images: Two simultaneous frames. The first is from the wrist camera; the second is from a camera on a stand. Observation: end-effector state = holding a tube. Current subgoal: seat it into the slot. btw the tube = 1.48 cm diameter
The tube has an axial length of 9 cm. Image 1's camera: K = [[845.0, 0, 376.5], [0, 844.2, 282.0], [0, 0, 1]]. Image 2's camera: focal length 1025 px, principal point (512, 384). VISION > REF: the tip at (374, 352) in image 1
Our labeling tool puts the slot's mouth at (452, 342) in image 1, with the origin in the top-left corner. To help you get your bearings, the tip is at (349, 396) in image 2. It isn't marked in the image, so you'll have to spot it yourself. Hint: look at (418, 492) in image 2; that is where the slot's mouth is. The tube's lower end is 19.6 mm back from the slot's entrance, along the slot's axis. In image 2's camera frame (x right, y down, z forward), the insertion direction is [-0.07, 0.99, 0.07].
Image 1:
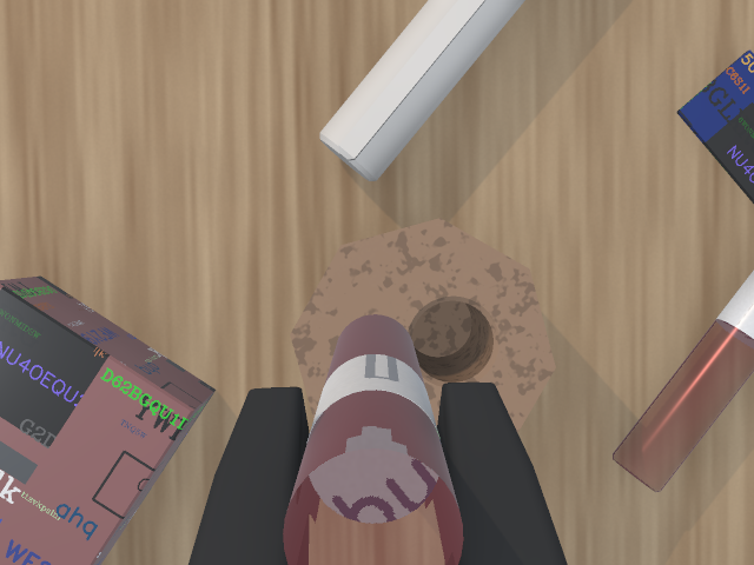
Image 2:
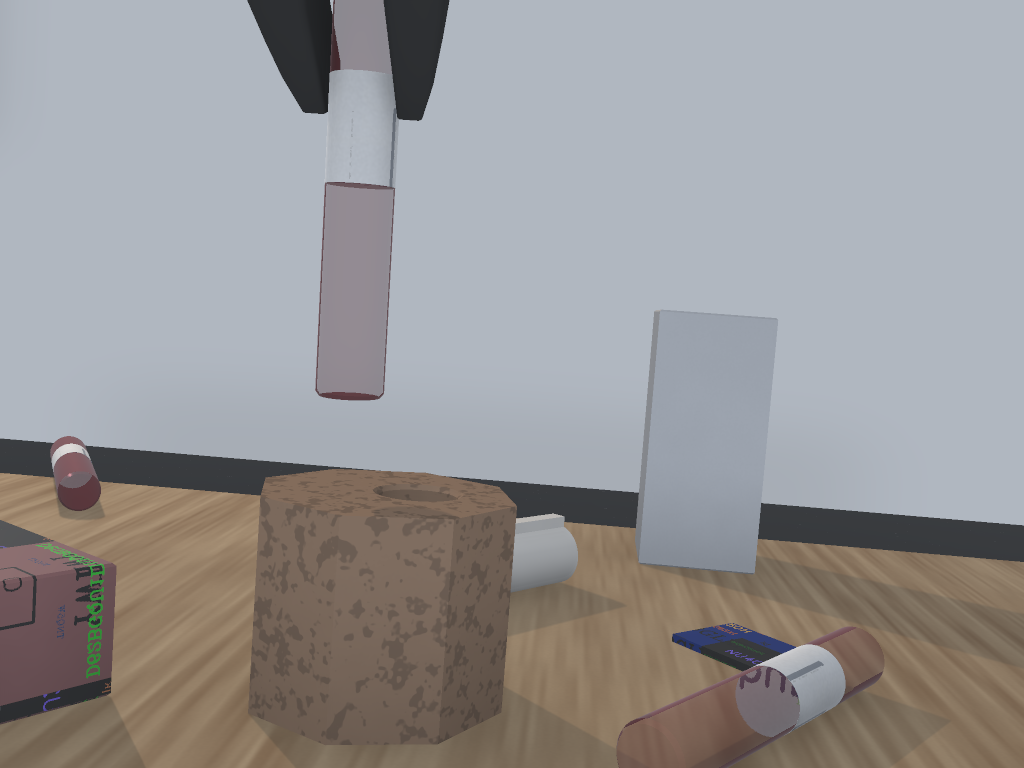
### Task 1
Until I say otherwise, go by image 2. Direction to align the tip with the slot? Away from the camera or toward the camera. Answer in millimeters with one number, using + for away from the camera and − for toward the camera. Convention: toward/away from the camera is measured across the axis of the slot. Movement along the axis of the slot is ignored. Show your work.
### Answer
Tip at (349, 396), slot at (418, 492)
Gap along the axis ≈ 19.6 mm
Pushed straight in, it lands at (344, 485)
Its miss has a component of 3.1 px away from the camera
Scale that way ≈ 0.84 px/mm
Offset = 3.1 / 0.84 = 3.7 mm
Answer: -3.7

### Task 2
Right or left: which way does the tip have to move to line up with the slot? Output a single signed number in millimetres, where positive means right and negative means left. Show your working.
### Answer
Tip at (349, 396), slot at (418, 492)
Gap along the axis ≈ 19.6 mm
Pushed straight in, it lands at (344, 485)
Its miss has a component of 74.9 px left
Scale that way ≈ 4.63 px/mm
Offset = 74.9 / 4.63 = 16.2 mm
Answer: 16.2

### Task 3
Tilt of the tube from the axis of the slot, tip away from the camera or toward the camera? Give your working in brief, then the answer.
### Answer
Tip at (349, 396)
50 mm back along its center line: (361, 162)
If it were straight, that would be at (364, 163)
The difference has a component of 1.1 px toward the camera
At about 0.64 px/mm, that's 1.1 / 0.64 = 1.7 mm
Its rear end leans asin(1.7 / 50) = 2° that way, so its tip points away from the camera
Answer: Away

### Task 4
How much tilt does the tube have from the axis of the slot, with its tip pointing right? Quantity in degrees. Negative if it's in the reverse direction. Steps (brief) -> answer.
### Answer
Tip at (349, 396)
50 mm back along its center line: (361, 162)
If it were straight, that would be at (364, 163)
The difference has a component of 2.7 px left
At about 4.76 px/mm, that's 2.7 / 4.76 = 0.6 mm
Its rear end leans asin(0.6 / 50) = 1° that way, so its tip points right
Answer: 1
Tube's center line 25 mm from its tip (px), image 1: (374, 379)
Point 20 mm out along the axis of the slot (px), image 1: (463, 355)
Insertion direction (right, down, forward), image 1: [-0.01, -0.05, 1.00]
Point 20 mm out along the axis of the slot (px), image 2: (424, 400)
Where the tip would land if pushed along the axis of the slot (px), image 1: (374, 340)

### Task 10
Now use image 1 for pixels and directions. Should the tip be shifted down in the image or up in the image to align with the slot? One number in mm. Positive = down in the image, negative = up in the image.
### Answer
0.4

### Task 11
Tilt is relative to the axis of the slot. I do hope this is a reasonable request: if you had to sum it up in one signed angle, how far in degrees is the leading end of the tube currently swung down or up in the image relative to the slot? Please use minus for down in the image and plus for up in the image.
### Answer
+2°

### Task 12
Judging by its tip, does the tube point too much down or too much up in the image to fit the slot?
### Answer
up
